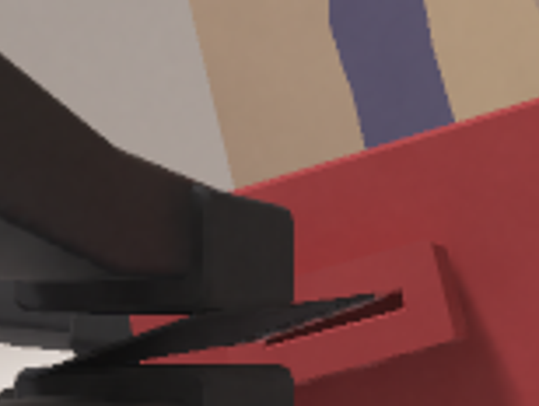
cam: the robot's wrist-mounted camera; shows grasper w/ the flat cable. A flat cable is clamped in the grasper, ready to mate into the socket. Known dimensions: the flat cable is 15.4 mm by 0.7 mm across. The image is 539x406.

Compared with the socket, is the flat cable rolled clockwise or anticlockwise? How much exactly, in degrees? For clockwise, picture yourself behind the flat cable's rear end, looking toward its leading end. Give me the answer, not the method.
3 deg anticlockwise
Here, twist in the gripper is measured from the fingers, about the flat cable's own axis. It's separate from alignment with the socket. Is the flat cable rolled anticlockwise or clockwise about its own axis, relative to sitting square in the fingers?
Anticlockwise
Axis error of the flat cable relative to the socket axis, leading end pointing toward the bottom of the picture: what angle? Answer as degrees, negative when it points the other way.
-5
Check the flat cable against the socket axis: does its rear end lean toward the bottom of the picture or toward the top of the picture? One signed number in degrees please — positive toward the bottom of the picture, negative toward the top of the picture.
5
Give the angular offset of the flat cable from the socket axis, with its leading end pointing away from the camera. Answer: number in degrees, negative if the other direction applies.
-1
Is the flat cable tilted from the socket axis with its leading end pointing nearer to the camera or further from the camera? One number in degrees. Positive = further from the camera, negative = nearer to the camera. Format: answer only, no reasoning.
-1
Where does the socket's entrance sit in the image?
(332, 318)
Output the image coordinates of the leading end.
(322, 316)
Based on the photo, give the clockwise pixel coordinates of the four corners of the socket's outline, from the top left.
(262, 329), (399, 290), (404, 308), (266, 346)
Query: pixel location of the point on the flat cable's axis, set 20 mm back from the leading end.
(248, 327)
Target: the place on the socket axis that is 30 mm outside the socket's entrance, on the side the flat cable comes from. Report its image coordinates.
(227, 309)
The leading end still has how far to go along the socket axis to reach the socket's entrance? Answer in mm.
3.5 mm
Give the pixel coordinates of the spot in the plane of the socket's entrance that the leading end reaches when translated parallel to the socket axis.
(332, 317)
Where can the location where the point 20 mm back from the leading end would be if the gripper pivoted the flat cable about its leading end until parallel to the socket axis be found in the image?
(254, 310)
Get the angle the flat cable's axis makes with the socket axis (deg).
5
